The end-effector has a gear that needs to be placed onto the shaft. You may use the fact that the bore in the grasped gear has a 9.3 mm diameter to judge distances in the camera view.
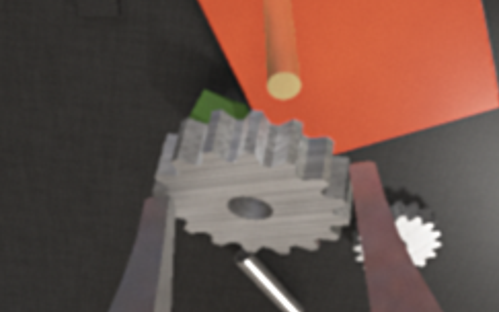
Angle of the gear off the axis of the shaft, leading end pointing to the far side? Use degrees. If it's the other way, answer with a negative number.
-14
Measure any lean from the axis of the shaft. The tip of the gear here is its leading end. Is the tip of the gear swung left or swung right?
It's swung right.
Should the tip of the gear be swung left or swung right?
It should be swung left.
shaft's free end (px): (284, 85)
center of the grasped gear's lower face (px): (257, 168)
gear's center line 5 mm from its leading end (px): (253, 189)
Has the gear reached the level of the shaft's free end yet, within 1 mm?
no
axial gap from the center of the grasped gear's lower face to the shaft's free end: 0.0257 m
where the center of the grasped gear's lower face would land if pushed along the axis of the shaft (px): (255, 93)
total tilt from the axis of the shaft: 18°
